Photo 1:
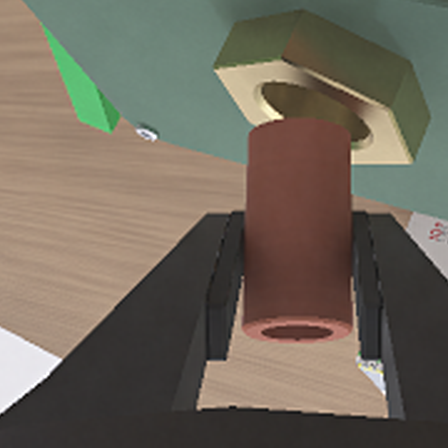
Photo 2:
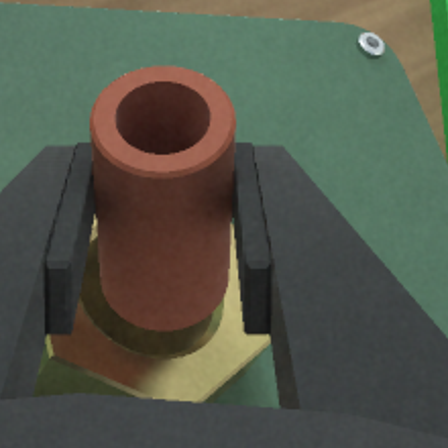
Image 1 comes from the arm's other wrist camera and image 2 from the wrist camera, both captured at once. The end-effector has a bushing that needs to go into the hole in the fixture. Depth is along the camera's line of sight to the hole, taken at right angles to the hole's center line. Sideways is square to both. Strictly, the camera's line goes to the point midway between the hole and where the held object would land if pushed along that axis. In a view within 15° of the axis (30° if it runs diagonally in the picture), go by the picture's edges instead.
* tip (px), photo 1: (299,137)
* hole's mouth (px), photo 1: (312,117)
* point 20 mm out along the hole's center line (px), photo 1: (256,241)
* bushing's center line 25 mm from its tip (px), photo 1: (297,314)
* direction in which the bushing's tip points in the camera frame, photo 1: [-0.01, -0.90, 0.43]
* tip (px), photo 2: (164,274)
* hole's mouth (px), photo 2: (149,284)
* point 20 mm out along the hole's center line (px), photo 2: (217,186)
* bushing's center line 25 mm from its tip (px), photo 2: (163,133)
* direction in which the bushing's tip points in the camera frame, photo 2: [-0.02, 0.72, 0.69]
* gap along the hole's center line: 4 mm
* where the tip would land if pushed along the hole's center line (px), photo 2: (151,293)
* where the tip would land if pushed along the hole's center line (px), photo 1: (310,113)

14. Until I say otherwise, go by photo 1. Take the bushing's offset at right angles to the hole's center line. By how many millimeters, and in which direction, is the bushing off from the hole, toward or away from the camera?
1 mm toward the camera

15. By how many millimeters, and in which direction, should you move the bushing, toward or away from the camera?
1 mm away from the camera
